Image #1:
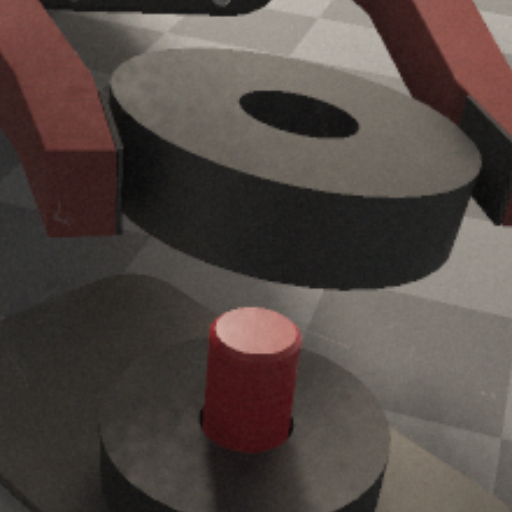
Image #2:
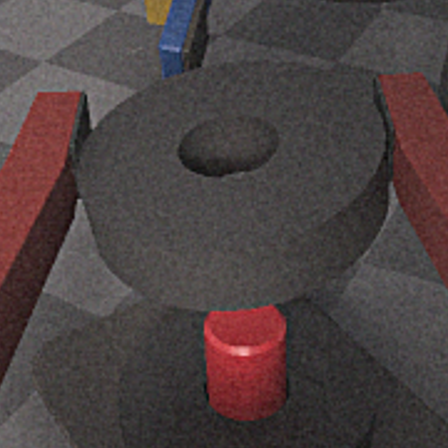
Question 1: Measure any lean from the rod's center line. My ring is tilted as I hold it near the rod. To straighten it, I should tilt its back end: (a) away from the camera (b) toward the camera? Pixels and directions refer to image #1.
b
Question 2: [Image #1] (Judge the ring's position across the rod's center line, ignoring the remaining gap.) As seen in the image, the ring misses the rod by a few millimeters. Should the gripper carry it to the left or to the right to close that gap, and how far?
To the left, 1.4 mm
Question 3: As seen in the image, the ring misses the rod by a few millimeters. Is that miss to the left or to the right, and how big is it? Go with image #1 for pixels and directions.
To the right, 1.4 mm
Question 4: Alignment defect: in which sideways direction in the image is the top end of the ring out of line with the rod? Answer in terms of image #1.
Right
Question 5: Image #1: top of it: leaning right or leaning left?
right
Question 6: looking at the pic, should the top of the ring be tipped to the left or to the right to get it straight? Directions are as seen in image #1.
left
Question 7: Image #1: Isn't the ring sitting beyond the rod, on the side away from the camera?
No
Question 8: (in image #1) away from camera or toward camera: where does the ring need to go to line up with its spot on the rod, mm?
away from camera, 3.7 mm
